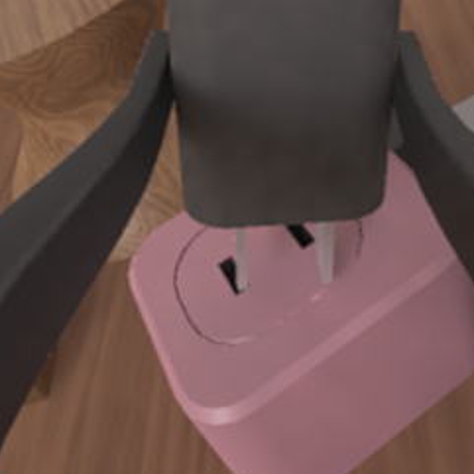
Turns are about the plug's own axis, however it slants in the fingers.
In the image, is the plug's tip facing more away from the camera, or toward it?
Away
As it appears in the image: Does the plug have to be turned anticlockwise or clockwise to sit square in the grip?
Clockwise
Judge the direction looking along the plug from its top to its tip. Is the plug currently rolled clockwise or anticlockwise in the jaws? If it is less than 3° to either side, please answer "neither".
Anticlockwise
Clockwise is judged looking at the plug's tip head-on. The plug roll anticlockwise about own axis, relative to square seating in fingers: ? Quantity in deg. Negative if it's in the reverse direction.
-5
